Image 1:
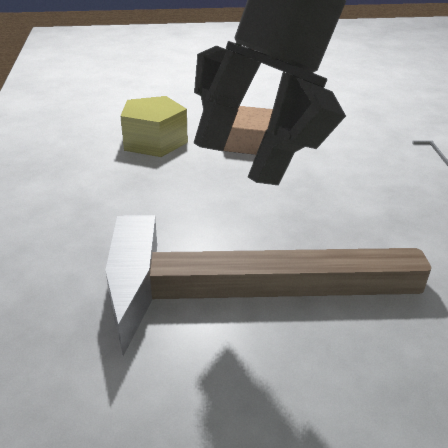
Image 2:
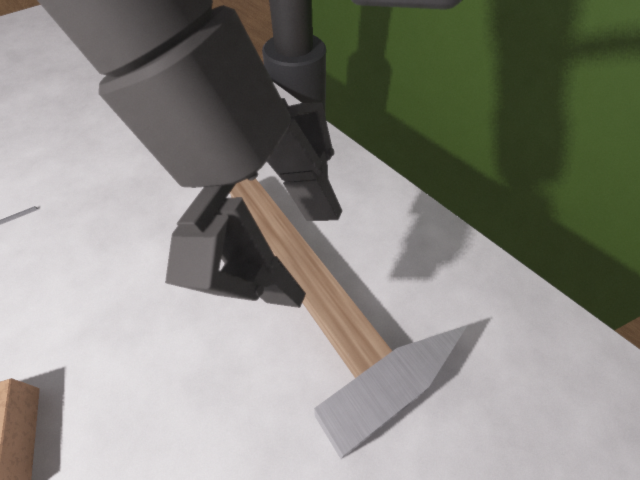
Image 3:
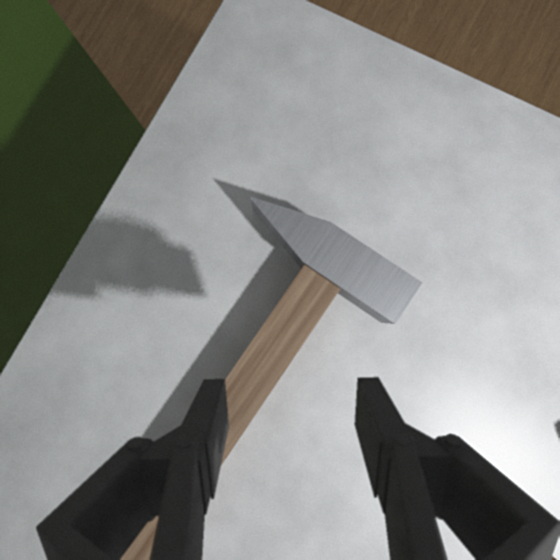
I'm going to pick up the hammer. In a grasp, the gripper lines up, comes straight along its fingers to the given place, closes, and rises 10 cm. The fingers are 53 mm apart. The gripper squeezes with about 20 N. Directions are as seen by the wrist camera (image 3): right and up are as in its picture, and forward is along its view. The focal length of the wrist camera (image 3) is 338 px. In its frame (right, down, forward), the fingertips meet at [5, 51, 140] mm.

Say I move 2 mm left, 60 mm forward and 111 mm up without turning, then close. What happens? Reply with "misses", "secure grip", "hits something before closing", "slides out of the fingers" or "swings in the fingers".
misses

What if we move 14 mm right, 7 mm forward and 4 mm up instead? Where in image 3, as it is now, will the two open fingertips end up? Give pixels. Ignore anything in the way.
[261, 388] and [384, 386]

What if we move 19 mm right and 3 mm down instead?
[273, 409] and [402, 408]
